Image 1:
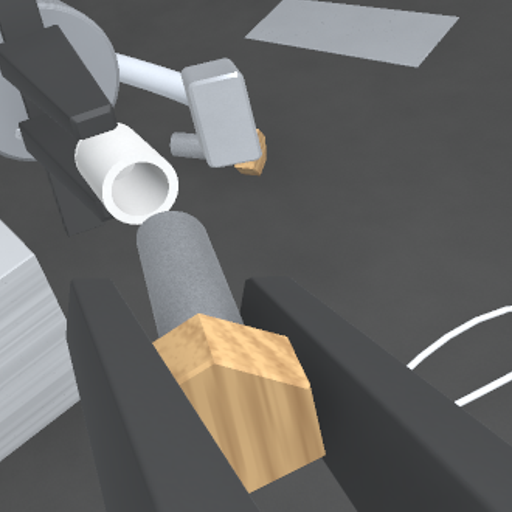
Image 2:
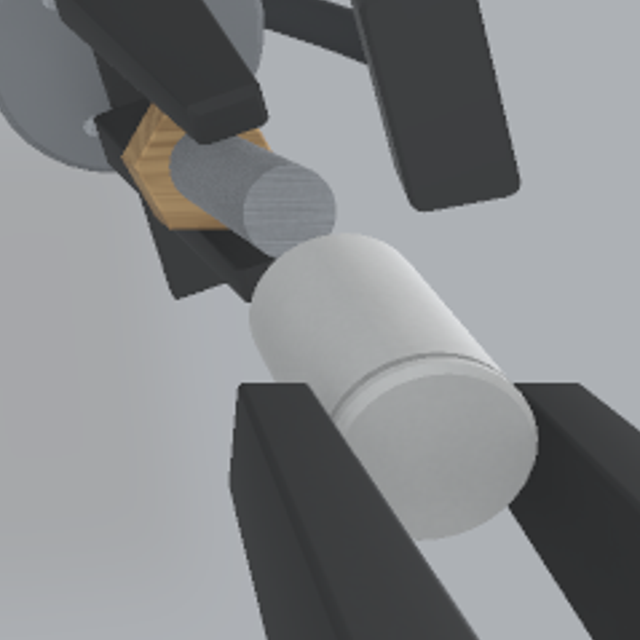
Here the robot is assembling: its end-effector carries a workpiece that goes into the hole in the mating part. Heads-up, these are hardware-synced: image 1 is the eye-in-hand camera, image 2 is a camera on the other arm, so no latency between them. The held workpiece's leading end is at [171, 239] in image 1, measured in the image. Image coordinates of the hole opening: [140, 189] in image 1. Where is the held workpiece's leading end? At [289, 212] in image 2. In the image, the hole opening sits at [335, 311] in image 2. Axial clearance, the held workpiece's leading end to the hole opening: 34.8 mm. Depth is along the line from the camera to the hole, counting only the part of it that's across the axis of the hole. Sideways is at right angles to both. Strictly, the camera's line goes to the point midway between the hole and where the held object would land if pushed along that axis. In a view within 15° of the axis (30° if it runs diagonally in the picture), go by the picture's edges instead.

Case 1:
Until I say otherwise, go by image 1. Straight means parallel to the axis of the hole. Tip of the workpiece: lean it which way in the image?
Left

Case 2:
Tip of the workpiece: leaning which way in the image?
Right

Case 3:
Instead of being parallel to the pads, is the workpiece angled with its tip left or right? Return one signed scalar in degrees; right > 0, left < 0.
12

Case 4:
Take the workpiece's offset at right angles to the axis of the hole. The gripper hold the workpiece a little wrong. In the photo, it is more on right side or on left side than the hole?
Left side

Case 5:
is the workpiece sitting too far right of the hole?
no

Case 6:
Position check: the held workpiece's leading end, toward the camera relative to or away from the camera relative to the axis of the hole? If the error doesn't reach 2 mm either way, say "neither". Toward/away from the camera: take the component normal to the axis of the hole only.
Toward

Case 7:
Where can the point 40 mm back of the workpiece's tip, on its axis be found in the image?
[222, 397]

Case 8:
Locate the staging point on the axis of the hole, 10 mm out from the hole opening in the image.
[155, 206]

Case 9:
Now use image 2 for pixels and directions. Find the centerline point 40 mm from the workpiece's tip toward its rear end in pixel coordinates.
[200, 161]

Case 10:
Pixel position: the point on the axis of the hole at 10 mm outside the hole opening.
[305, 267]

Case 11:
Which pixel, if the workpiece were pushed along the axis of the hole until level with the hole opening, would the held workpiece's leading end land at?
[388, 350]

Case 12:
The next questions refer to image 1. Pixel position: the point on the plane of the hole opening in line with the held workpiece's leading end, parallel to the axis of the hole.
[114, 172]

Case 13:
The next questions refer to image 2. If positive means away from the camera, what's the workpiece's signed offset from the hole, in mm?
+8 mm
